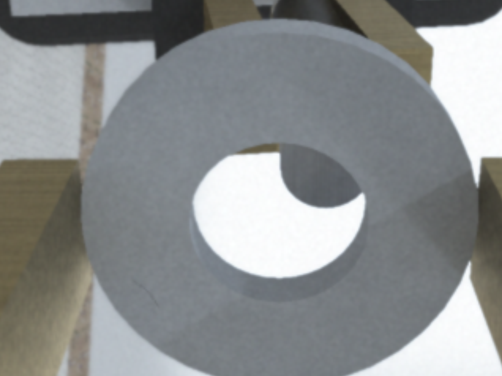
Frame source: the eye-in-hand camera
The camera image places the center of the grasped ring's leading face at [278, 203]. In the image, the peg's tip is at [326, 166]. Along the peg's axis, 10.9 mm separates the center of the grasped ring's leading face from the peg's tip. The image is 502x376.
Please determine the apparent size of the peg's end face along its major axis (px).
94 px
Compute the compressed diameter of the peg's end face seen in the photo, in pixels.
85 px
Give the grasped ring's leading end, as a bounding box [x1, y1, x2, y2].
[90, 20, 468, 357]
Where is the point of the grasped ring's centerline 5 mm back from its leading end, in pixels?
[279, 220]
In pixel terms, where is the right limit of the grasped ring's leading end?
[468, 191]
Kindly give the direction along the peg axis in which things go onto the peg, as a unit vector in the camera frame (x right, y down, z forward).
[0.02, -0.41, 0.91]
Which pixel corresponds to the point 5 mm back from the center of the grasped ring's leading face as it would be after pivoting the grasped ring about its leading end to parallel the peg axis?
[278, 220]
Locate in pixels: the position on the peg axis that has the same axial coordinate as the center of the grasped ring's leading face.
[330, 200]
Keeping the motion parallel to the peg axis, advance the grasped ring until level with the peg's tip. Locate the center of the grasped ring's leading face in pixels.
[278, 169]
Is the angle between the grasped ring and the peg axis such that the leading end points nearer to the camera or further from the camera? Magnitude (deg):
0°
